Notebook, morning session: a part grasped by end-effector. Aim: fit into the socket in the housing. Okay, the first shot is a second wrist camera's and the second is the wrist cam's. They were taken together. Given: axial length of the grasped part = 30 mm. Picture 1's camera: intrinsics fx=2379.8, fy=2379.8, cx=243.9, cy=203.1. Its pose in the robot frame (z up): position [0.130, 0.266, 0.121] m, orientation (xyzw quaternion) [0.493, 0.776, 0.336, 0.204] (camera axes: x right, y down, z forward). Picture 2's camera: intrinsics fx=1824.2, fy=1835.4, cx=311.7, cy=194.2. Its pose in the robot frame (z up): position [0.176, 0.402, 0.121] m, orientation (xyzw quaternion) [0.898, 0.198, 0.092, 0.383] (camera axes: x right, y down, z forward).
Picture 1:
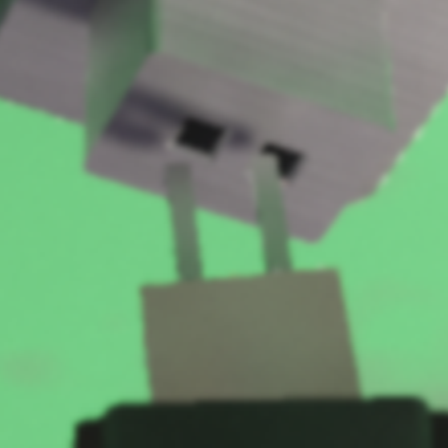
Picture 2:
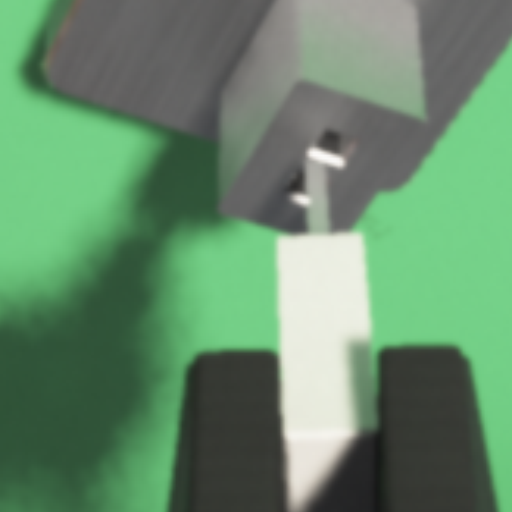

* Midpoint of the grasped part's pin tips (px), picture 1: (220, 167)
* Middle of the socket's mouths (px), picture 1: (238, 152)
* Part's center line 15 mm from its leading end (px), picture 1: (247, 364)
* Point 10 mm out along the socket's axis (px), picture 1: (240, 276)
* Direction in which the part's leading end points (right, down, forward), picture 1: [-0.11, -0.73, 0.67]
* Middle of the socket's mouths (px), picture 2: (319, 168)
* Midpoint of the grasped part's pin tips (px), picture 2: (315, 192)
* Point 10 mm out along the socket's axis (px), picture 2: (321, 263)
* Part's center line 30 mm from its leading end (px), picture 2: (332, 490)
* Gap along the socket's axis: 1.6 mm
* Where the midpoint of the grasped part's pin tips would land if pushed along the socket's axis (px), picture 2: (315, 178)
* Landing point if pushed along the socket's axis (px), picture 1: (219, 148)
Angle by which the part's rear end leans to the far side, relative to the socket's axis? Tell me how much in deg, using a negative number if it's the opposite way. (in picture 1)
1
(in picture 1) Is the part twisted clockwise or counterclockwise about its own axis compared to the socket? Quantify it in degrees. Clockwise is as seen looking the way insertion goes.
Counterclockwise, 27 degrees
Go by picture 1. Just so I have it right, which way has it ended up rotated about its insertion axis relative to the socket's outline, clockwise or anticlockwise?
Anticlockwise
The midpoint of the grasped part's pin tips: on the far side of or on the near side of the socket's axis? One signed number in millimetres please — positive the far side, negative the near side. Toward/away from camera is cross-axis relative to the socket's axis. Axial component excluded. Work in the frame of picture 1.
-0.3
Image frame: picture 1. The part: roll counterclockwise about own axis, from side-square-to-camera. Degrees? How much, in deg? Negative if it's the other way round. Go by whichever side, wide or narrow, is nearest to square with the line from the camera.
-4
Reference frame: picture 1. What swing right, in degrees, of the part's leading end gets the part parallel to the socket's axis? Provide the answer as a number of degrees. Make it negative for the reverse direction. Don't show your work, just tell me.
5
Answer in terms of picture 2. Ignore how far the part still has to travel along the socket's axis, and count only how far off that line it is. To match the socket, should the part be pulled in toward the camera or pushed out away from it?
Pulled in
